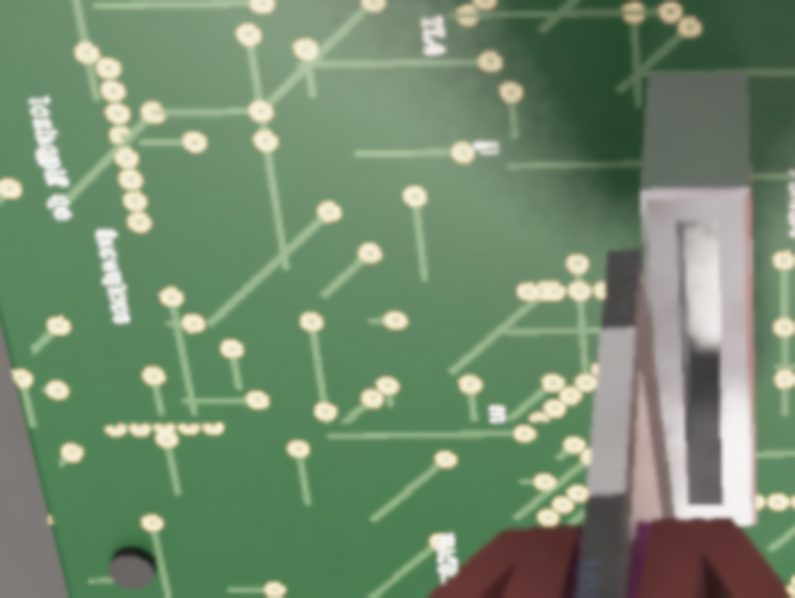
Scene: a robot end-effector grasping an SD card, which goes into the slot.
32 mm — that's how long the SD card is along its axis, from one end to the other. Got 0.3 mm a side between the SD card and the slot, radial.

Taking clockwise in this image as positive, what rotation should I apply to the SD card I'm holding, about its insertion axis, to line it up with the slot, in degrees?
+4°

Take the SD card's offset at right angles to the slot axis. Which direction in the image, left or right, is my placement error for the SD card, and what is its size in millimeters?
Left, 3.7 mm

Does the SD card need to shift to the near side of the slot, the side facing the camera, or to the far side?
near
